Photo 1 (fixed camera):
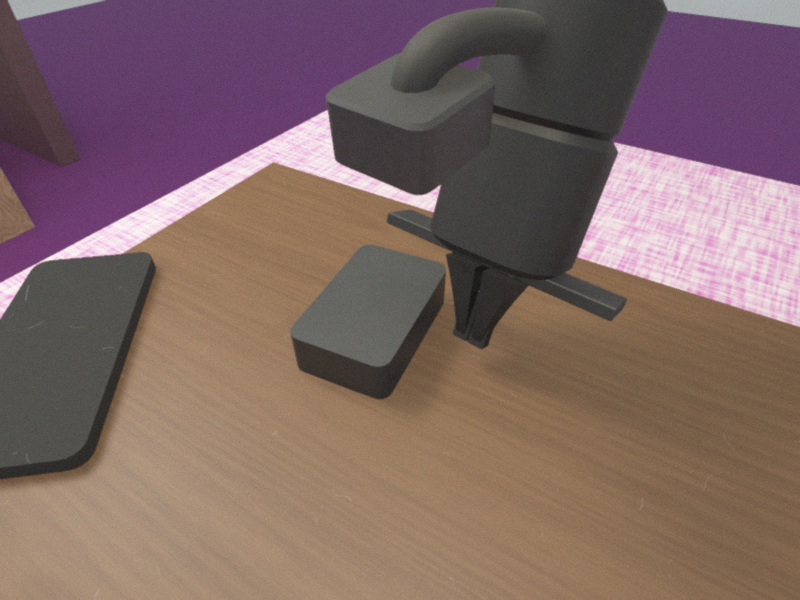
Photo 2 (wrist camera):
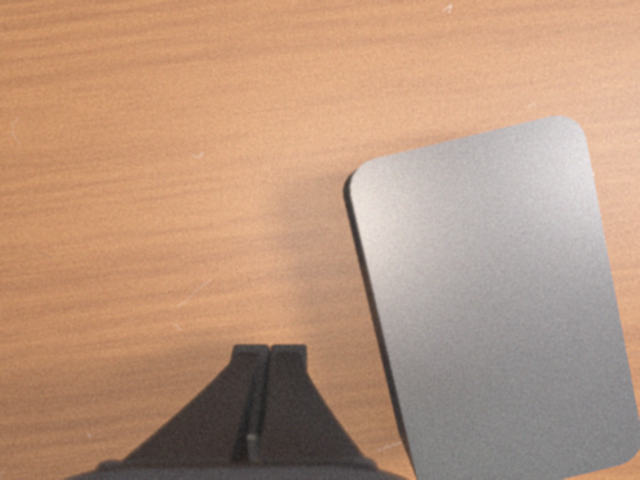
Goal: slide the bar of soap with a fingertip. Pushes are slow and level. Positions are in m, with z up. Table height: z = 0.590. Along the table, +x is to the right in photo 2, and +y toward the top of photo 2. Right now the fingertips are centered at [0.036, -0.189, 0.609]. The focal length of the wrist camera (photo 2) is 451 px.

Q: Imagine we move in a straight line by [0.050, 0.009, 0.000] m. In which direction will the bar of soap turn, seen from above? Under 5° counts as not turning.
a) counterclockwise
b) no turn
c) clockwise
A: b

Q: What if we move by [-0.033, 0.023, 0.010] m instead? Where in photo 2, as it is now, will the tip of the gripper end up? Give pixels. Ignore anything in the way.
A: [120, 272]

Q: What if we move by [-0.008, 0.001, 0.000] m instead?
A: [238, 351]

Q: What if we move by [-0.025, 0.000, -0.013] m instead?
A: [186, 340]

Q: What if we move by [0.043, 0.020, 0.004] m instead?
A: [443, 280]
